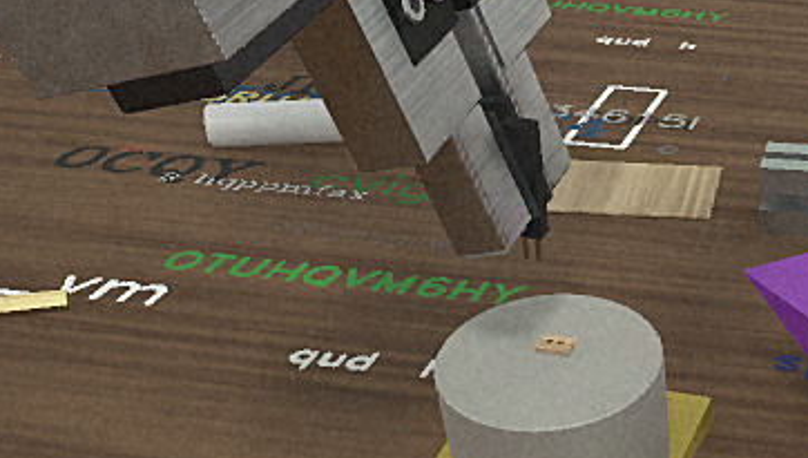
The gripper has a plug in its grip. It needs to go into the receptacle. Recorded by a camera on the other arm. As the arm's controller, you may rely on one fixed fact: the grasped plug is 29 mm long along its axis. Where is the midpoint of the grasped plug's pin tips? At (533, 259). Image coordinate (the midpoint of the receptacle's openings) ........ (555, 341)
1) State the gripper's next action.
Tilt the plug's back end 2.2 degrees left, pivoting on its tip. Shift the plug 0.002 m right. Then push it straight in.
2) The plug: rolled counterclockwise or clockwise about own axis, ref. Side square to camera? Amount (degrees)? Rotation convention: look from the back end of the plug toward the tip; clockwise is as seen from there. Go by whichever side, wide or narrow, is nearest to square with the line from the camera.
Unclear from this view: probably between 56.0 degrees clockwise and 2.0 degrees clockwise. I'd look again from closer, or from another side.
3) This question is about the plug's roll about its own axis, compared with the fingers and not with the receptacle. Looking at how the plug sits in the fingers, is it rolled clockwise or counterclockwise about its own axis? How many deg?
Unclear from this view: probably between 21.0 degrees clockwise and 33.0 degrees counterclockwise. I'd look again from closer, or from another side.
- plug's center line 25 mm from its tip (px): (520, 140)
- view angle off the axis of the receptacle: 54.5 degrees
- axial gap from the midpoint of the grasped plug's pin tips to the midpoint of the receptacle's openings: 0.020 m
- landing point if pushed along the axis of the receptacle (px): (545, 343)
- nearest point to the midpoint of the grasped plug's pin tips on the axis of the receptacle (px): (543, 257)
